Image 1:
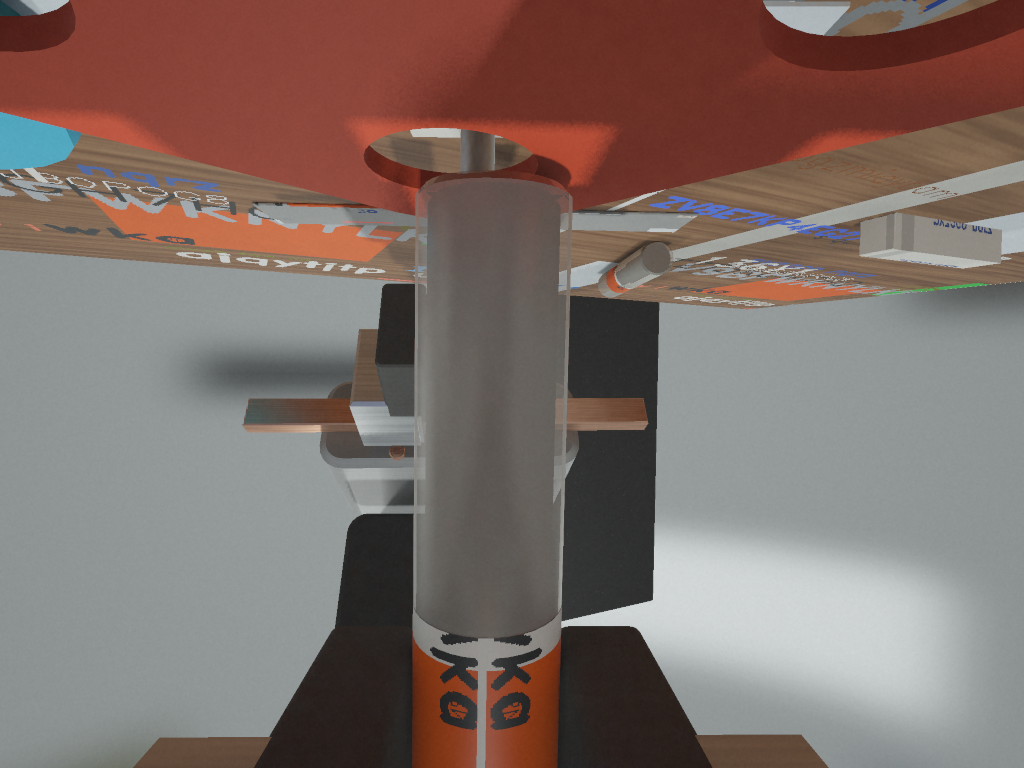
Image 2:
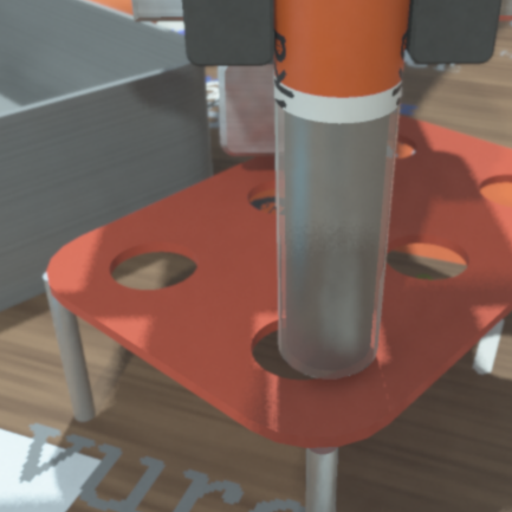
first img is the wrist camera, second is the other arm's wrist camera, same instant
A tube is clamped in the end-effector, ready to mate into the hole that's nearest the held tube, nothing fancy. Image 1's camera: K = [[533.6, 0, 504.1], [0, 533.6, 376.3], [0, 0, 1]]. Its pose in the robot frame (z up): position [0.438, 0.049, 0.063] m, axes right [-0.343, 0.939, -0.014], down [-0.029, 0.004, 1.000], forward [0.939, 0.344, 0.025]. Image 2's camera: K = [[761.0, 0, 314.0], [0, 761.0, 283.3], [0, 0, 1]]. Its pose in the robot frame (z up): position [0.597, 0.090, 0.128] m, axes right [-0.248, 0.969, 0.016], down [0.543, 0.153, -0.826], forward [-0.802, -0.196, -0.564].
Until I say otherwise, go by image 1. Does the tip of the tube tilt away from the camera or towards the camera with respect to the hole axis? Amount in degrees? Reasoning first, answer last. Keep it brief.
If it were straight, the tube would be seen about 72° from end-on
It's seen about 75° from end-on
Its tail end leans 75 - 72 = 3° away from the camera, so its tip points towards the camera
Final answer: 3° towards
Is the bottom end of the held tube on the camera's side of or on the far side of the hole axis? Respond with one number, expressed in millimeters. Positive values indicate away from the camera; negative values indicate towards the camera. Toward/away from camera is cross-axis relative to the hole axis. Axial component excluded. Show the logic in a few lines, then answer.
Image 1: tip at (494, 191), hole at (452, 165)
Image 2: tip at (328, 347), hole at (301, 346)
Let g be the gap along the axis, d the offset away from image 1's camera, and s the offset to the right in image 1
s ≈ 4.6 mm
In image 1 it looks 2.5 mm out along the axis: 0.94 g + 0.34 d - 0.01 s = 2.5
In image 2 it looks -0.2 mm out along the axis: 0.78 g - 0.63 d + 0.02 s = -0.2
Solving: g = 1.8 mm, d = 2.6 mm
Final answer: 2.6
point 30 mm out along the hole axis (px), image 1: (448, 448)
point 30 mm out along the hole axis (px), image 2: (302, 197)
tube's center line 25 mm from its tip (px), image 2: (332, 227)
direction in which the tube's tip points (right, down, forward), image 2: [-0.02, 0.80, 0.61]
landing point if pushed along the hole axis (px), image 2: (327, 355)
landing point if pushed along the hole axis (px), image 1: (494, 175)
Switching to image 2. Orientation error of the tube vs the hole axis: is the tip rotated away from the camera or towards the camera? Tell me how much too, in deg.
3° away
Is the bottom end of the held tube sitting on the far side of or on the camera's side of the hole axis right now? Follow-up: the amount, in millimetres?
2.4 mm to the camera's side
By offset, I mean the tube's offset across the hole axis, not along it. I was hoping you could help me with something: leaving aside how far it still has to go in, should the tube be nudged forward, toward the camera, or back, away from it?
back
